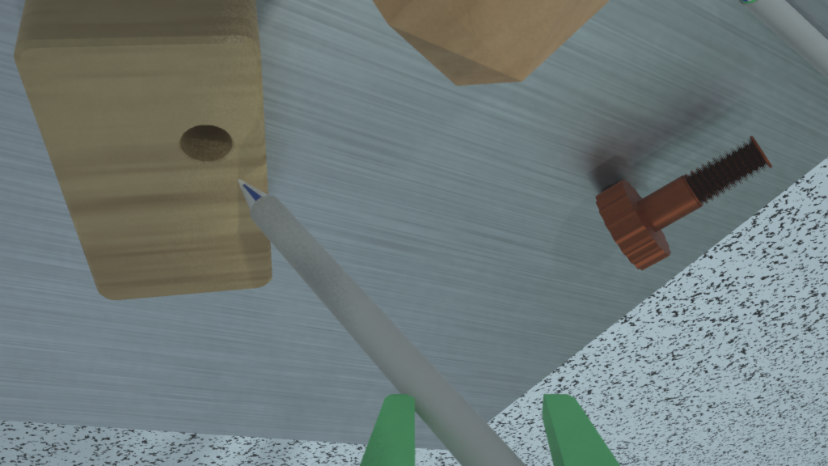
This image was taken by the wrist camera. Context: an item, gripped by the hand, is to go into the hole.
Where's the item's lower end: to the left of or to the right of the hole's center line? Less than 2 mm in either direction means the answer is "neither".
right

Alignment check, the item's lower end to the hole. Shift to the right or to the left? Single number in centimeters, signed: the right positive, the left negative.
-0.7

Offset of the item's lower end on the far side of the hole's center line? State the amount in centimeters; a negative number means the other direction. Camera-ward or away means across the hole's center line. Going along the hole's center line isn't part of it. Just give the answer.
1.1

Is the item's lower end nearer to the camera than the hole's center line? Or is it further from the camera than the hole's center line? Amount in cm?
1.1 cm further

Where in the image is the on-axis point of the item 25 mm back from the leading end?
(287, 234)

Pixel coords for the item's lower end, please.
(239, 180)

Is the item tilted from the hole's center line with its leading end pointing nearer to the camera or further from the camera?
further

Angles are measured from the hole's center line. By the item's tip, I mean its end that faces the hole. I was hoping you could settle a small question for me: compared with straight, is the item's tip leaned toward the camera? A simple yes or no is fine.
No

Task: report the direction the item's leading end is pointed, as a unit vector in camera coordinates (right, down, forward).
[-0.56, -0.50, 0.66]

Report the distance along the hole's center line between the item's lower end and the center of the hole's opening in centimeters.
0.0 cm

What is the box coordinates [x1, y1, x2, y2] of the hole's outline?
[180, 126, 232, 162]

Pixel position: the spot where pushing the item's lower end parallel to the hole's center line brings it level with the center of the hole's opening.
(239, 179)

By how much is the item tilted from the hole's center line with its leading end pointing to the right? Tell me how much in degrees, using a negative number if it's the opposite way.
-22

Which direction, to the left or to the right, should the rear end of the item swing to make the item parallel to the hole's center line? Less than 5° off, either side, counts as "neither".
left

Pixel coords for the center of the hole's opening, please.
(206, 144)

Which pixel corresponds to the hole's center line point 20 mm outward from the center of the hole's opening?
(208, 213)
